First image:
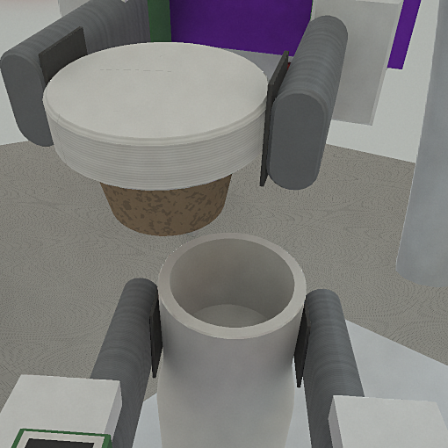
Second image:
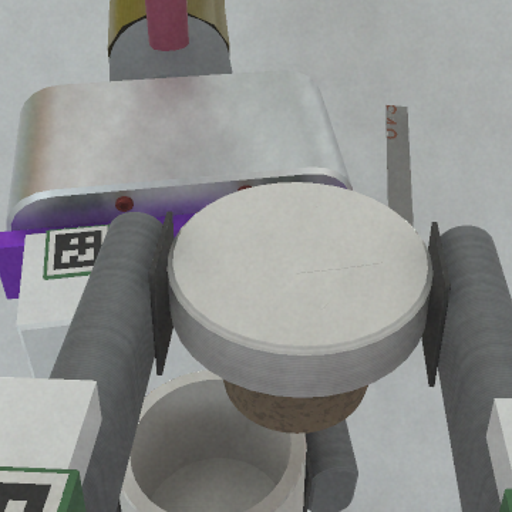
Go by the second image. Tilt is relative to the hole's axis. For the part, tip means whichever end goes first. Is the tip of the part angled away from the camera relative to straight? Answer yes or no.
no
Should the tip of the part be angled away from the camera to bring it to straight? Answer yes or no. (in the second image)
yes
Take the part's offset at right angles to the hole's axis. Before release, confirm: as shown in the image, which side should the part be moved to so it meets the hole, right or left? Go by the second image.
Left
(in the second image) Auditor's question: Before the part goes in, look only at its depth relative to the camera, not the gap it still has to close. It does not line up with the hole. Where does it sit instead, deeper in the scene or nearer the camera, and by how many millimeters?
Nearer the camera, 1.4 mm
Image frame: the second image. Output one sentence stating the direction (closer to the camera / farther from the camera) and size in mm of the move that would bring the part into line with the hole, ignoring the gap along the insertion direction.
Move it 1.4 mm farther from the camera.
